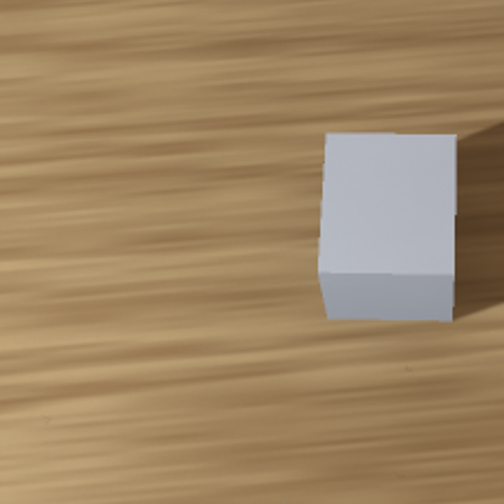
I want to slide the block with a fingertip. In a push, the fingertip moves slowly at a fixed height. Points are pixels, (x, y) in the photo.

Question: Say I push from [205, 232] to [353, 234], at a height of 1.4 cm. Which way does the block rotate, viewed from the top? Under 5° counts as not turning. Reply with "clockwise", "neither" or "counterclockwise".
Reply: neither
